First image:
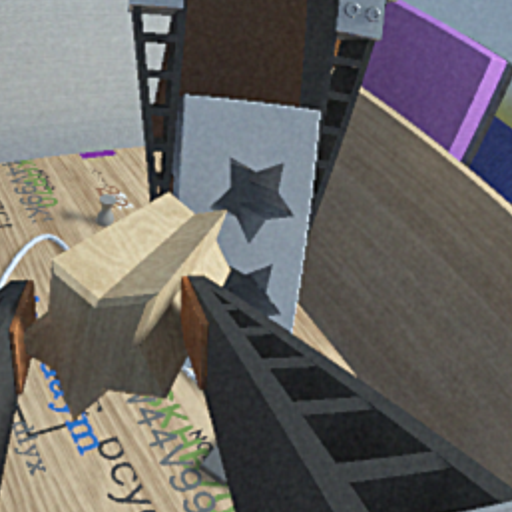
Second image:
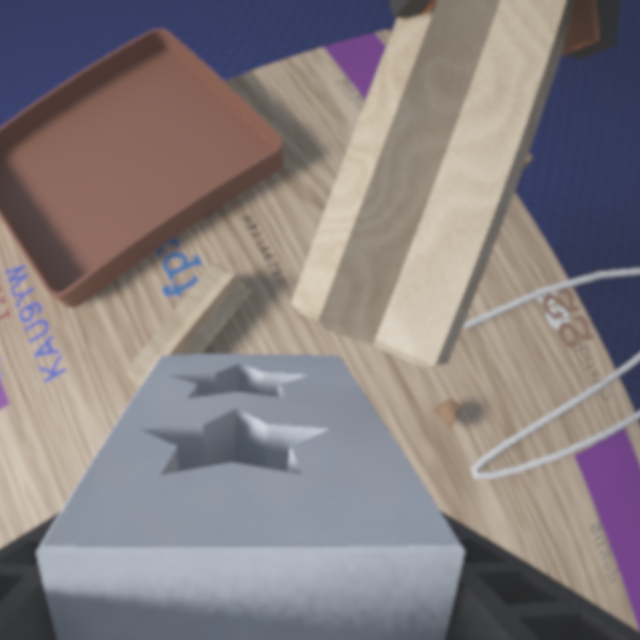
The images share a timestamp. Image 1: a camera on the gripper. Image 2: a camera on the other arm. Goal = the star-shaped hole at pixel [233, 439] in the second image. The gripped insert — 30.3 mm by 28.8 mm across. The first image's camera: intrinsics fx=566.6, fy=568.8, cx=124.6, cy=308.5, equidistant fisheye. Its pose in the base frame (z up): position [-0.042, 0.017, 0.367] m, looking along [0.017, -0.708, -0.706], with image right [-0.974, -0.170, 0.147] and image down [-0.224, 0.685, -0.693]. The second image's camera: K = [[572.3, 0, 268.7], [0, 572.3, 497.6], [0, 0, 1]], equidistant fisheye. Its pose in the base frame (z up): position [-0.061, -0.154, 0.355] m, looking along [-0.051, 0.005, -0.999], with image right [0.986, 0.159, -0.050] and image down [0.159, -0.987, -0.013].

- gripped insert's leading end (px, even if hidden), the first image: x=188, y=239
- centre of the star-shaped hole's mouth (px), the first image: x=253, y=197
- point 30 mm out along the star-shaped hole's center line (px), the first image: x=278, y=211
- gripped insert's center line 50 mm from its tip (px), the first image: x=146, y=284
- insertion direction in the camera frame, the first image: [-0.02, -0.31, 0.95]
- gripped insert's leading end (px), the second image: x=369, y=341
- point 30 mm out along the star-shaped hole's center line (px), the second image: x=232, y=240
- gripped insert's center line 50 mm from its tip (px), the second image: x=466, y=84
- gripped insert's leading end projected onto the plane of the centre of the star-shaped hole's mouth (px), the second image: x=365, y=413
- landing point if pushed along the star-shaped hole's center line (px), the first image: x=183, y=232
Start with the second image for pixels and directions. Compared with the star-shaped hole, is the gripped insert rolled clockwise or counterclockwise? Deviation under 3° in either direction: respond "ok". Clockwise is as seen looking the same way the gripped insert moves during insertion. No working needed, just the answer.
clockwise
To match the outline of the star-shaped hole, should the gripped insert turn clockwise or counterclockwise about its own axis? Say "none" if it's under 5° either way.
counterclockwise
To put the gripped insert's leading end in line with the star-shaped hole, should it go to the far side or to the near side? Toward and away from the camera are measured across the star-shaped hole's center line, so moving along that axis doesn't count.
near side
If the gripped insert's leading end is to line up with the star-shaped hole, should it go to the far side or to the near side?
near side
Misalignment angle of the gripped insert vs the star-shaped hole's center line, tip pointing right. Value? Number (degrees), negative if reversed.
-18
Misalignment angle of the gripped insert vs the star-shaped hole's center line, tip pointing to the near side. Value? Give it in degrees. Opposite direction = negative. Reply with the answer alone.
+4
